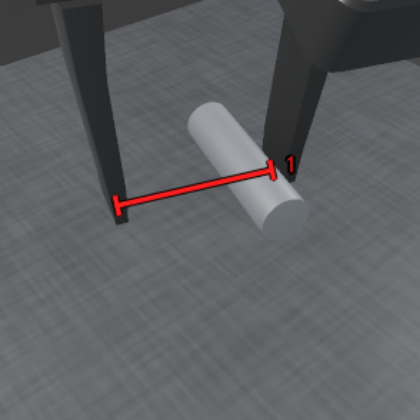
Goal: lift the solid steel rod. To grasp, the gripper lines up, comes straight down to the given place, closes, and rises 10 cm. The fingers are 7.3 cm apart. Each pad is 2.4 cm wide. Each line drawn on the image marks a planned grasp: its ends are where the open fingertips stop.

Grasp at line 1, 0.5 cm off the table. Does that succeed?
Yes
